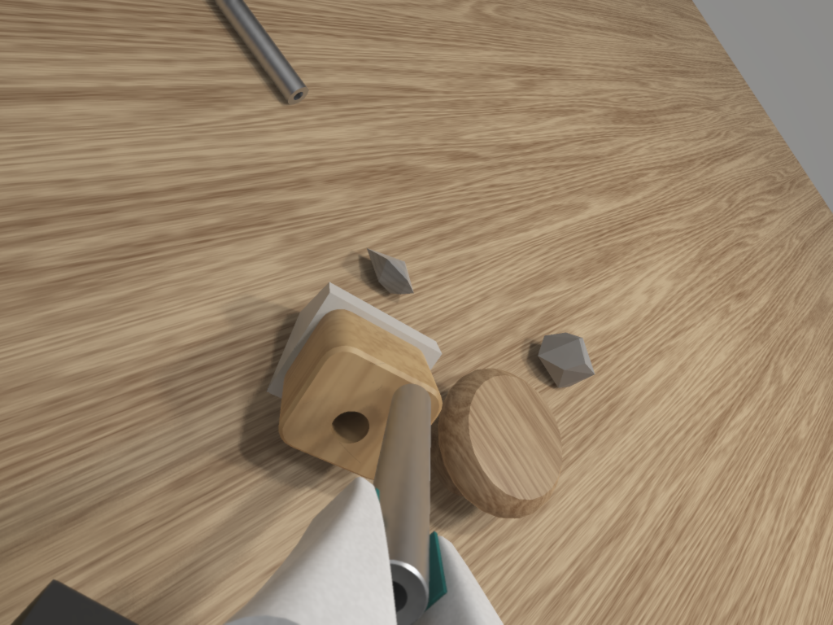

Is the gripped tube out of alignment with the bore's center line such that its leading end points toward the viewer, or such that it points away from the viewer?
Away

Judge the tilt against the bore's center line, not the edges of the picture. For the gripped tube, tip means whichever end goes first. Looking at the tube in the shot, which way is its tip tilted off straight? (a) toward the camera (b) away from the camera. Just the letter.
b

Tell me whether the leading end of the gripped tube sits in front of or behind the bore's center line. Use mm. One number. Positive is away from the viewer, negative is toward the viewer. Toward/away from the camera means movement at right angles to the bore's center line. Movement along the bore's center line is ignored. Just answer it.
-12.1

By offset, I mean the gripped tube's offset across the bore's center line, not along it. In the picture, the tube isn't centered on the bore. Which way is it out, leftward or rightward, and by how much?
Rightward, 22.1 mm

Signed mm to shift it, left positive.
22.1 mm
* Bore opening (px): (350, 427)
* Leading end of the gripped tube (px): (411, 402)
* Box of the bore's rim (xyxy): [331, 411, 369, 443]
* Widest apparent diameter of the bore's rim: 39 px
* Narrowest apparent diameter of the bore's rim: 32 px
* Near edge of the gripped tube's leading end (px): (408, 383)
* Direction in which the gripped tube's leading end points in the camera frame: [0.03, -0.18, 0.98]
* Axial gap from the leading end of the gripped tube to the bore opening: 11.3 mm
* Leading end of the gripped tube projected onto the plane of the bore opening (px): (406, 385)
